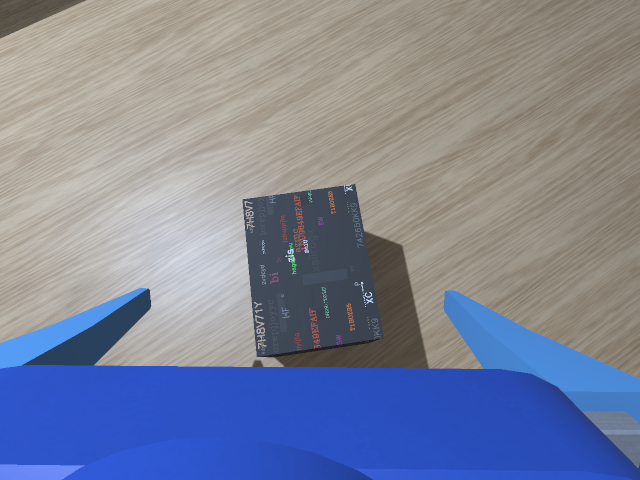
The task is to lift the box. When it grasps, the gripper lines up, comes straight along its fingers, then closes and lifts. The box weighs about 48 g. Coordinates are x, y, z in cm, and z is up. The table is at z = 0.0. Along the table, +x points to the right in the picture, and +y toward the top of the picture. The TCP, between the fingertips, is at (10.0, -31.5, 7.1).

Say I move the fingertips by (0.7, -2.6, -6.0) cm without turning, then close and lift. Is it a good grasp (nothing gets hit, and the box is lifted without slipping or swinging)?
No.

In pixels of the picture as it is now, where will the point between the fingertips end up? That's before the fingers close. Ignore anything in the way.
(318, 369)

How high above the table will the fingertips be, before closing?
1.1 cm

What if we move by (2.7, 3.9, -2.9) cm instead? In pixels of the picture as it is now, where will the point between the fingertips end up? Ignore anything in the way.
(358, 225)
